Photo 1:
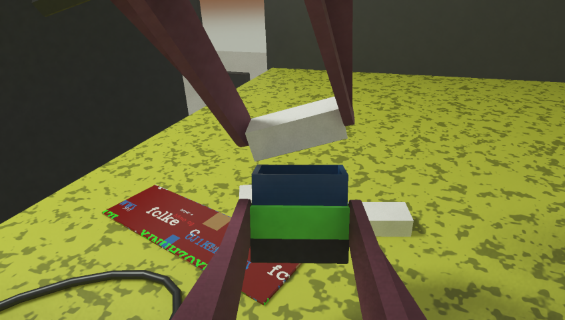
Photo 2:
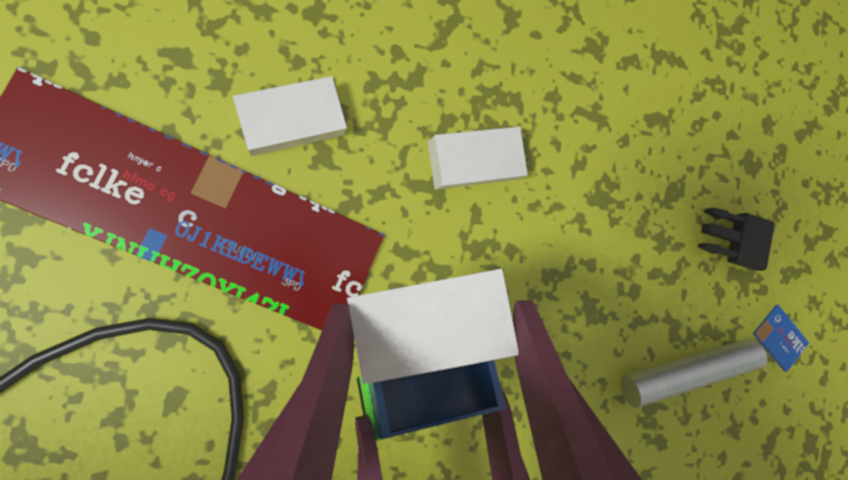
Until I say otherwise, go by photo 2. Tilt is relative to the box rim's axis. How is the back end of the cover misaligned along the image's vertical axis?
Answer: Tilted down

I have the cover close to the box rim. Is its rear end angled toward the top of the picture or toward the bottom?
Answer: Bottom

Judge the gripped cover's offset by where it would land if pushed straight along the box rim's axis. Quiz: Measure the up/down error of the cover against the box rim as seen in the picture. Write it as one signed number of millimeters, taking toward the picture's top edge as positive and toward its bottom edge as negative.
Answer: +19.6 mm

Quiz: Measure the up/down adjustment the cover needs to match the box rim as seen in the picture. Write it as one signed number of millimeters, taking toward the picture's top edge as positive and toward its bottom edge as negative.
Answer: -19.6 mm

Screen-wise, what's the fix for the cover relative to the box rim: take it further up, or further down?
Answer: Take it further down on the screen.

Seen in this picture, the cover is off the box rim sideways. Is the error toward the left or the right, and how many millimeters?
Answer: Toward the left, 4.3 mm

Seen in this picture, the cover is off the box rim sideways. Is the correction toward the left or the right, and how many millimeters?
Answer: Toward the right, 4.3 mm

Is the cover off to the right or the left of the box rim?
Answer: It's off to the left.

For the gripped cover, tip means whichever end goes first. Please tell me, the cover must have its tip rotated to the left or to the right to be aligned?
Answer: To the left.

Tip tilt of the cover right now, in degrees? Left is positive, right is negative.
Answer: -12°

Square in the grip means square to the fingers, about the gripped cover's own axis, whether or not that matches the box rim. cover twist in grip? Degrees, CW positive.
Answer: -9°
